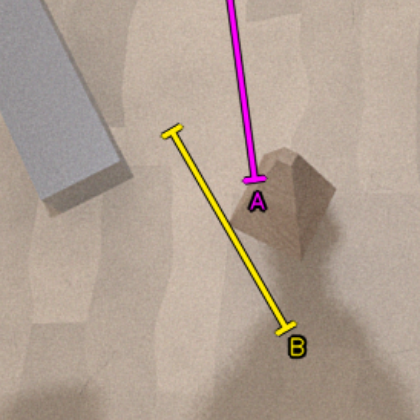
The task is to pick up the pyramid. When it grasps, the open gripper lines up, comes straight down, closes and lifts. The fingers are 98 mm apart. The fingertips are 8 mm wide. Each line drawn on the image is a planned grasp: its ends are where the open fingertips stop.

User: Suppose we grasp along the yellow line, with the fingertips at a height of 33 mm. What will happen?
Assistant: The fingers miss it, and close on air.
